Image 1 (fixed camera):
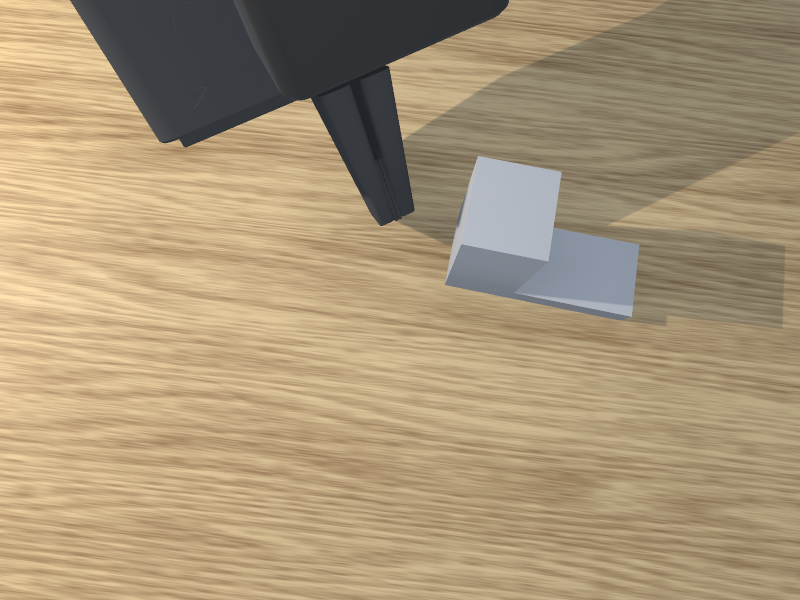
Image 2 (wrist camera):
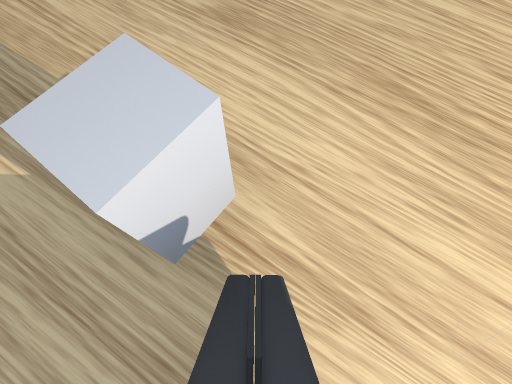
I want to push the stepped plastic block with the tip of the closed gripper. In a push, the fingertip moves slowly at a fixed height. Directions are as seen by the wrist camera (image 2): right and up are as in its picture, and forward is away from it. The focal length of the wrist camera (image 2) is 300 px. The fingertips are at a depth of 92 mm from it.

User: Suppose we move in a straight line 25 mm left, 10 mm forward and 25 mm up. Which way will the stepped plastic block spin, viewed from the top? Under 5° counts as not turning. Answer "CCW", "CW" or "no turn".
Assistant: no turn

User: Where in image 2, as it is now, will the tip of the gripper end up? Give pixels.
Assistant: (181, 212)

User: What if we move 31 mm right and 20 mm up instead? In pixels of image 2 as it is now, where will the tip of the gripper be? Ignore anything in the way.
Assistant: (356, 229)
